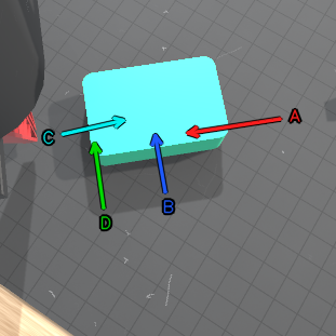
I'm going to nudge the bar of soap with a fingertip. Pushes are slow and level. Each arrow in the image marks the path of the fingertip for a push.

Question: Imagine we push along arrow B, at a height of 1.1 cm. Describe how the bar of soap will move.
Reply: It slides along with almost no turn.
